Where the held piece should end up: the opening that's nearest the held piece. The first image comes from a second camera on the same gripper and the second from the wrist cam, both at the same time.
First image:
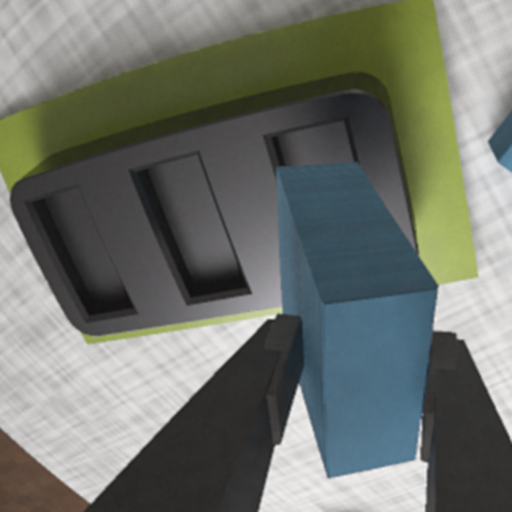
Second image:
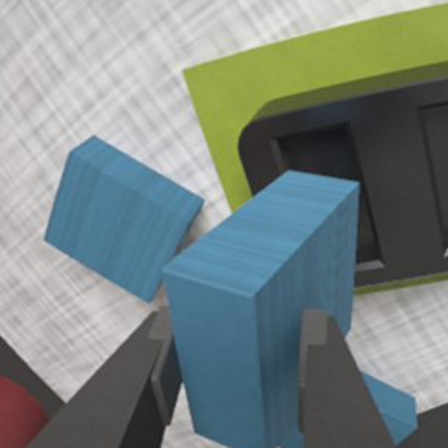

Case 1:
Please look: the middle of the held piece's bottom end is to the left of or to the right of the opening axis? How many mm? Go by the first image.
1 mm left

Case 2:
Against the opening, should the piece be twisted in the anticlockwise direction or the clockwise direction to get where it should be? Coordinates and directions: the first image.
anticlockwise

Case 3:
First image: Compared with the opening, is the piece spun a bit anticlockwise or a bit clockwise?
clockwise

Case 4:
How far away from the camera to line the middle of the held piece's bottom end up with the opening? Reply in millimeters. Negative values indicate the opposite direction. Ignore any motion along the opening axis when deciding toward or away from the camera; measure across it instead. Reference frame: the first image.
+2

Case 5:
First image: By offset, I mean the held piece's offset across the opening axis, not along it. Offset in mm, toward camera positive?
2 mm

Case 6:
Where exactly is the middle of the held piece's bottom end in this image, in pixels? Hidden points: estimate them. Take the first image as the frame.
(316, 246)

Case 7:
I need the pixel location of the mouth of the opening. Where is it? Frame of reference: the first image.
(326, 205)

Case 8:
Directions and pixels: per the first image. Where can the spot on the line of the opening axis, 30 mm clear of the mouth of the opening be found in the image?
(318, 251)

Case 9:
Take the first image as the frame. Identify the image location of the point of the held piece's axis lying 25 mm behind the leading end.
(335, 297)

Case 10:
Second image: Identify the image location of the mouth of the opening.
(329, 205)

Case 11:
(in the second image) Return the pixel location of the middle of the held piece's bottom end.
(322, 253)

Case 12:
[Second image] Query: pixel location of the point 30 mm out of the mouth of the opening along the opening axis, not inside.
(321, 247)

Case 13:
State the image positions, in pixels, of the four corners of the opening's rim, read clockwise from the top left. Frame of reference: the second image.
(276, 143), (345, 127), (379, 263), (316, 273)

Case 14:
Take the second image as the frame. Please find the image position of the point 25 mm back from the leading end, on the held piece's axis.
(286, 295)

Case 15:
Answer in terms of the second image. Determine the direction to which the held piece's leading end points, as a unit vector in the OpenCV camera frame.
[0.39, -0.41, 0.82]

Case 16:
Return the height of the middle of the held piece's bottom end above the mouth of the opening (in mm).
30

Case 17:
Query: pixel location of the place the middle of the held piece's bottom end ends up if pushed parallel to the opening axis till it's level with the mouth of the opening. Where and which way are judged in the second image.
(331, 210)

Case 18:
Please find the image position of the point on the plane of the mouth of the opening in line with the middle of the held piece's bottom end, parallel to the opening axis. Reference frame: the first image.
(325, 201)
